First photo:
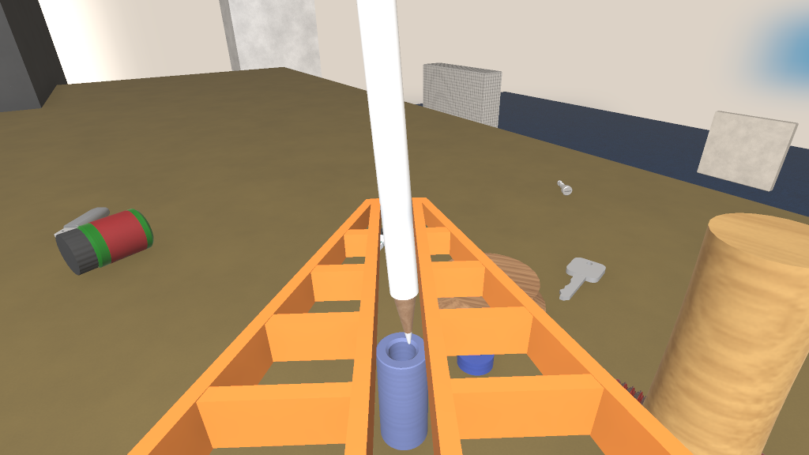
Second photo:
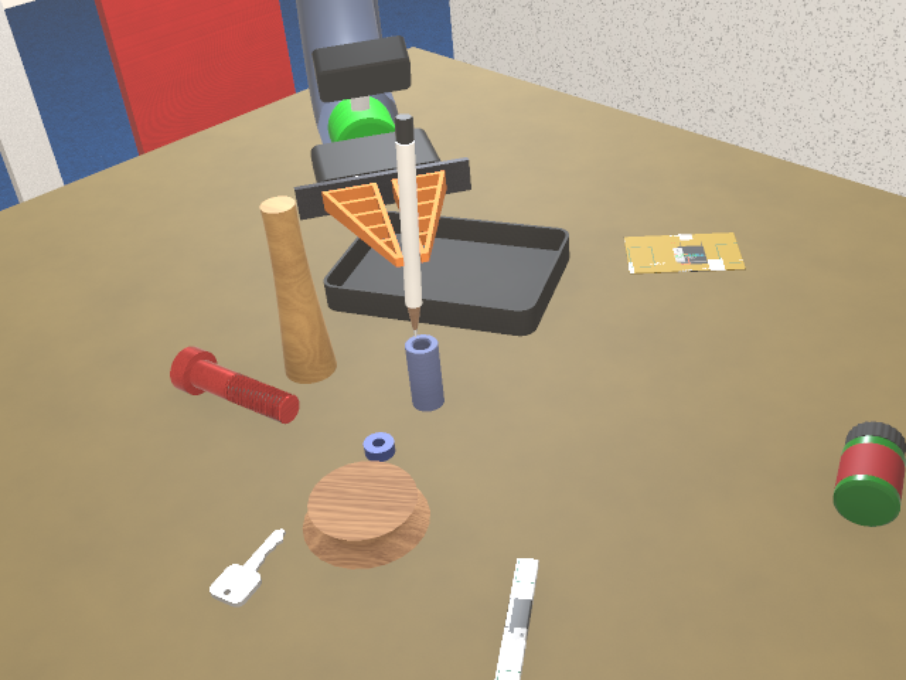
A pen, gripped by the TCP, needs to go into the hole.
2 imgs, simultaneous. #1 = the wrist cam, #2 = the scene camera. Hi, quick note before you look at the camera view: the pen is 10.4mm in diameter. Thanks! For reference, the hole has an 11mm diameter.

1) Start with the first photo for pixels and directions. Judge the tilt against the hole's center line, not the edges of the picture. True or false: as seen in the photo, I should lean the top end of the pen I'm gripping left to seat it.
False
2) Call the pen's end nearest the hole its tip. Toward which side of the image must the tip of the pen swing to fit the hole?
Left
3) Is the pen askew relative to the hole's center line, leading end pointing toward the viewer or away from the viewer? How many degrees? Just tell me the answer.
away, 1°
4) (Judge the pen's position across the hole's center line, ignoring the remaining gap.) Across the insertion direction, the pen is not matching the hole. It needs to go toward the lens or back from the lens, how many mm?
Back from the lens, 2.0 mm.
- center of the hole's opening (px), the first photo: [402, 349]
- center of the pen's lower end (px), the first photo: [409, 343]
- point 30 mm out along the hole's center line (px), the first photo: [400, 286]
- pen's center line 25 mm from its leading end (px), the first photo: [404, 290]
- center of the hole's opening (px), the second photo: [421, 343]
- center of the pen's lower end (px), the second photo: [415, 336]
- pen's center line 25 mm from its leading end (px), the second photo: [413, 302]
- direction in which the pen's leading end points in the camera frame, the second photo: [0.02, 0.82, 0.57]
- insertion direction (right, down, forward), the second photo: [0.08, 0.81, 0.58]
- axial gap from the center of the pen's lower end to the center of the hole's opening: 4.8 mm
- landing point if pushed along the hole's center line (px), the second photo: [416, 342]
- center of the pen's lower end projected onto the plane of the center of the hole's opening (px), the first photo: [409, 352]
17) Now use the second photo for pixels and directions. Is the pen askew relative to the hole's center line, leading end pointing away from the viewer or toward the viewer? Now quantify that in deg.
toward, 1°
